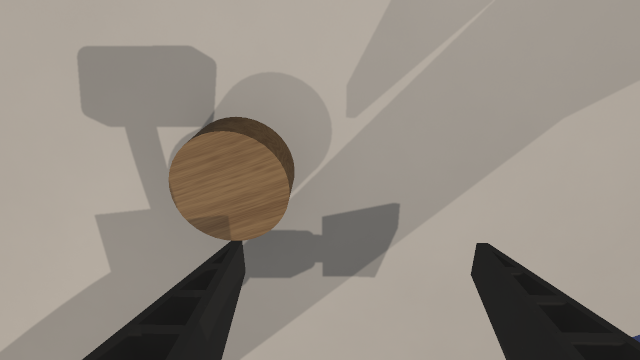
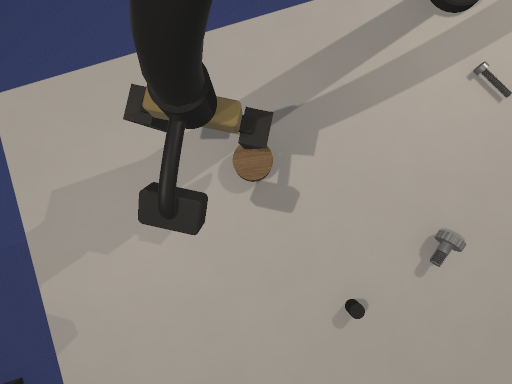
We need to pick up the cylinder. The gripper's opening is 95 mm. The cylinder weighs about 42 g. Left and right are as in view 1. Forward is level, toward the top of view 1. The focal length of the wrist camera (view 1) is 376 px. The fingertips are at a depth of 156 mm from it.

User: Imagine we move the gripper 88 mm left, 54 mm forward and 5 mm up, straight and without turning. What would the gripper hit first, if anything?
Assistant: Nothing

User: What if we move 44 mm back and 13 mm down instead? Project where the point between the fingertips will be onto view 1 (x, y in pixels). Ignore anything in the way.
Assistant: (352, 316)

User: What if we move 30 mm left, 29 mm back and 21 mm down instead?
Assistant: (293, 279)

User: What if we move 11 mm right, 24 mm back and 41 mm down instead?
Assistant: (372, 248)

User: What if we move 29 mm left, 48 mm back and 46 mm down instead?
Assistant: (300, 278)

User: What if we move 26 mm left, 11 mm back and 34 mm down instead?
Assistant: (302, 235)

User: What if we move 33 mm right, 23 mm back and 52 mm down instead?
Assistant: (410, 237)

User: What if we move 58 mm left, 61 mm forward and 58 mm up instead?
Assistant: (114, 178)
